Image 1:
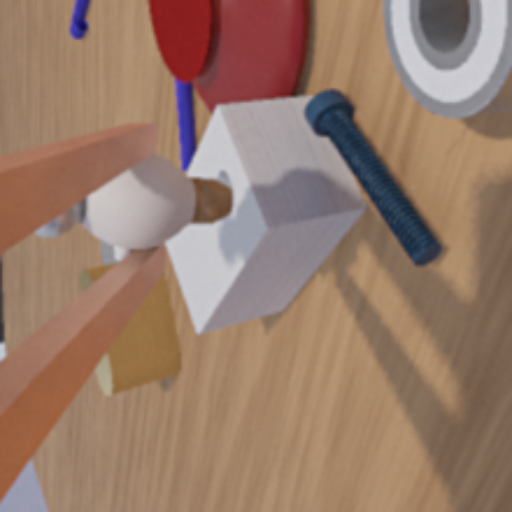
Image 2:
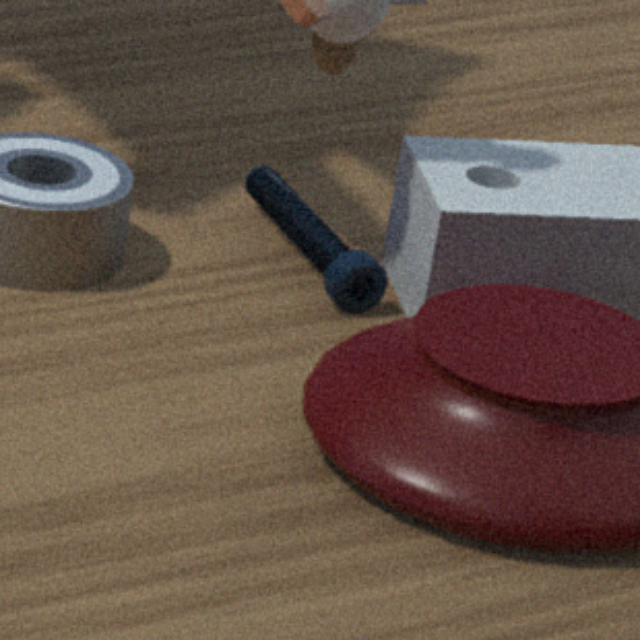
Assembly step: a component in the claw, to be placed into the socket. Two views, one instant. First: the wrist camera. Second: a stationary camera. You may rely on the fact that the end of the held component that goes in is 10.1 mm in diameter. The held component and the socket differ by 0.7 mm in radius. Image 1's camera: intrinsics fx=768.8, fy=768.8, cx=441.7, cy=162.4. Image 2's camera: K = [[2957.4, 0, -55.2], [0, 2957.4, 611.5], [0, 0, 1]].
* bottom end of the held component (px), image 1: (228, 201)
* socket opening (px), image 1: (224, 191)
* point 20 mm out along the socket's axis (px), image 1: (150, 204)
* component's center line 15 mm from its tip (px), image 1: (158, 200)
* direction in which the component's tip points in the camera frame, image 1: [0.82, 0.04, 0.57]
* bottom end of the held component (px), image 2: (332, 66)
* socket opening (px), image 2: (493, 177)
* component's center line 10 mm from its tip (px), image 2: (339, 25)
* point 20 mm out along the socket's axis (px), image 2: (510, 87)
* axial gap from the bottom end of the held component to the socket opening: 15 mm
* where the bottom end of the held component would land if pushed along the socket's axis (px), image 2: (321, 132)
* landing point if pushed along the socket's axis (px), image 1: (290, 190)
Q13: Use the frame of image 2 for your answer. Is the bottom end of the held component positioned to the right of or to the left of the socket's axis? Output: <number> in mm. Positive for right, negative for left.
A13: -37
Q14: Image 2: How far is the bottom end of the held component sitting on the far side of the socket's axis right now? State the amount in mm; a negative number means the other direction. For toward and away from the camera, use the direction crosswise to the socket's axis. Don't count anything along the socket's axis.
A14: 10
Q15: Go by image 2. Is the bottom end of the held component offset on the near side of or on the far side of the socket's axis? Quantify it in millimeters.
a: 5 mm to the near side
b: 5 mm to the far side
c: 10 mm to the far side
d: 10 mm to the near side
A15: c
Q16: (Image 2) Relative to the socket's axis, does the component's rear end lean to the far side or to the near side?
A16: near side
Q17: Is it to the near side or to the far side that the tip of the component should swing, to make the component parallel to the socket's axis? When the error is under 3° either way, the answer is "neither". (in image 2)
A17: near side
